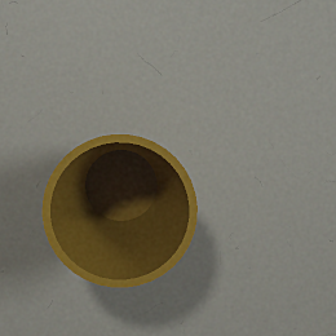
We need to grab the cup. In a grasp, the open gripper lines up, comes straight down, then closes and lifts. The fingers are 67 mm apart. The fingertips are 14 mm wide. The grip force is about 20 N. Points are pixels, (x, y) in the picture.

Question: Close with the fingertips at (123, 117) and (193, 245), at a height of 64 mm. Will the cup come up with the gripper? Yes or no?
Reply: Yes
